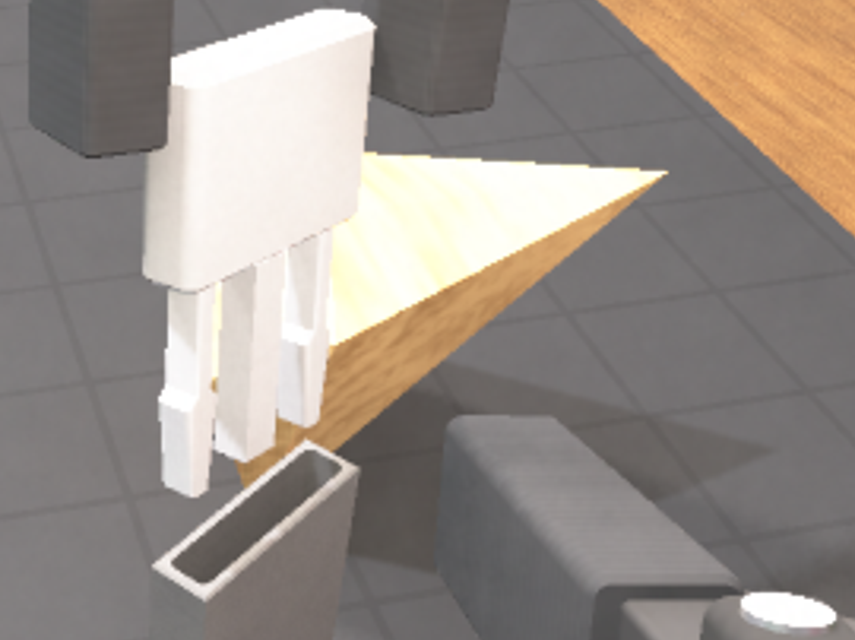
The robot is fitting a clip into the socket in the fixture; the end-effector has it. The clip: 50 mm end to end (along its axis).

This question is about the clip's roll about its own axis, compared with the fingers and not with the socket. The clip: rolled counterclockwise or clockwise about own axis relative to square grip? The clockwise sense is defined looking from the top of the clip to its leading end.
counterclockwise

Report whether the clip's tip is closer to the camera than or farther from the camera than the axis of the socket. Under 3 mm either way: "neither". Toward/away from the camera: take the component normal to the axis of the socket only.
neither

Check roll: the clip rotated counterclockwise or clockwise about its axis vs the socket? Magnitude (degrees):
0°

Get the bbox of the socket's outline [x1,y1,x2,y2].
[166, 446, 345, 587]

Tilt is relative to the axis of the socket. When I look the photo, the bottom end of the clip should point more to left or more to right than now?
left

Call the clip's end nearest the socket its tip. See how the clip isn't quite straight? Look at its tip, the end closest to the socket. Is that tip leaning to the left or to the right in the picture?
Right

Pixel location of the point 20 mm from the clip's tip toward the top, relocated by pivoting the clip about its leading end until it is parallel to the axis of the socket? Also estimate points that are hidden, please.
(255, 318)

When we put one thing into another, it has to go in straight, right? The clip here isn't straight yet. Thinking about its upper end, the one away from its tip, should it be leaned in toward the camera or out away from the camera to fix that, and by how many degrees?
In toward the camera, 12 degrees.

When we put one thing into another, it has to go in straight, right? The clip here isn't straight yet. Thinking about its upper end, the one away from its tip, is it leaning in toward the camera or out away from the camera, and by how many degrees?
Out away from the camera, 12 degrees.

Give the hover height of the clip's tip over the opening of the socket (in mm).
11

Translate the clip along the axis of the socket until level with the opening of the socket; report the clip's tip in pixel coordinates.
(238, 514)

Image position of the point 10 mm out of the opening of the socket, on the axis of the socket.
(265, 455)

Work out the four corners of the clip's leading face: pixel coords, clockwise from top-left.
(162, 484), (289, 408), (320, 420), (193, 498)

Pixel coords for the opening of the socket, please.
(259, 513)

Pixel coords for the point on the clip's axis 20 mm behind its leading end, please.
(252, 300)

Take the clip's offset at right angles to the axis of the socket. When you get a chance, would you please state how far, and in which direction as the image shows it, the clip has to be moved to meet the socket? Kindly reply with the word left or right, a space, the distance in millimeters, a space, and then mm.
right 3 mm

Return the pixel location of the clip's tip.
(243, 451)

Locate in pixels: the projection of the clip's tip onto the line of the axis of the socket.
(265, 450)
